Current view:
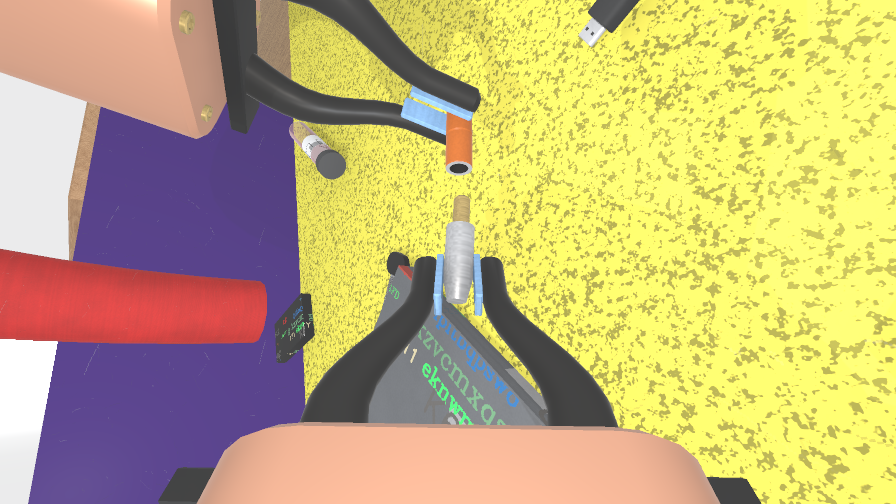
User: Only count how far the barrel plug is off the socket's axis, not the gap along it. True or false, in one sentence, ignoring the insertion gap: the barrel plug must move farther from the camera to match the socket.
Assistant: False, it must not move farther from the camera.

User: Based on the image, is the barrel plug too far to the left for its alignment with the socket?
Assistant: No

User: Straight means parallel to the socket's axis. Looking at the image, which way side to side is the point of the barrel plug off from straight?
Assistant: Right

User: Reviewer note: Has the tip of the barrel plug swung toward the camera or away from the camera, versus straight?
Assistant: The tip has swung 3° away from the camera.

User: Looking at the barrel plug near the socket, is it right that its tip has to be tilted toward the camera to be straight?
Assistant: Yes
